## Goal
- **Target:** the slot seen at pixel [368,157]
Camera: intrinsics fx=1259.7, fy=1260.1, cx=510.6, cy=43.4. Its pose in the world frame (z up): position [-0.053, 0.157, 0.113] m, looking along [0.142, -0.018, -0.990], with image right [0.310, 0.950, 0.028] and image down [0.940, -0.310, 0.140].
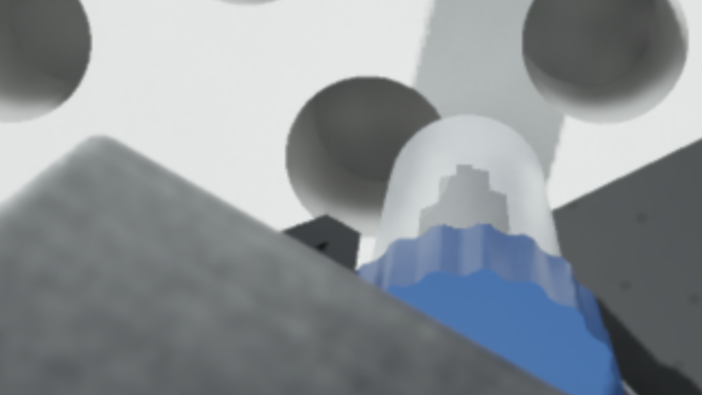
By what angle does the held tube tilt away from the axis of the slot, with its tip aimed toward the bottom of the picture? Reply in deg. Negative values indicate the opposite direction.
-1
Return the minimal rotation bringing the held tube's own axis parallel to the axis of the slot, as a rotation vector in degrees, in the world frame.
[0, -1, 0]
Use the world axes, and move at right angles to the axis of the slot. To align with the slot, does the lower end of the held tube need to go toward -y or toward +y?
-y
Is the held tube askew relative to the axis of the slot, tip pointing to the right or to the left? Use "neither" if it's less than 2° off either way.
neither
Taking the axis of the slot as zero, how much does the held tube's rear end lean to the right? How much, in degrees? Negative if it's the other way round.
0
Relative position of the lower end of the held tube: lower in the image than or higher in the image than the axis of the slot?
Lower
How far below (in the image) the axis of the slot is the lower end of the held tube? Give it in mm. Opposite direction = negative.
+4.9
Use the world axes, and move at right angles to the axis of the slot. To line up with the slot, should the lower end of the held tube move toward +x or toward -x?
-x
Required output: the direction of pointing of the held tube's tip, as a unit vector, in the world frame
[-0.02, 0.00, -1.00]
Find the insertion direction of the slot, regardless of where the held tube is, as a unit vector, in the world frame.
[0.00, 0.00, -1.00]
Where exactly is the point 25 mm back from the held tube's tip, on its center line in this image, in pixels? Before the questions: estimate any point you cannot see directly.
(466,241)
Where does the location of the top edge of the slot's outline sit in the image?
(367,75)
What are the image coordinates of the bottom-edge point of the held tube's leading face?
(467,256)
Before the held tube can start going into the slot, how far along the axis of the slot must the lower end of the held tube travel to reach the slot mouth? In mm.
Hard to tell when looking along the axis: about 0 to 14 mm. A side view would settle it.
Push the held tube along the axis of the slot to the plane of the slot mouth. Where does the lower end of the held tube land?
(467,188)
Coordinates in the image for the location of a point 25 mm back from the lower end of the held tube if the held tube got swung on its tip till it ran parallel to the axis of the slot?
(466,238)
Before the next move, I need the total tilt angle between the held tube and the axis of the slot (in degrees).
1
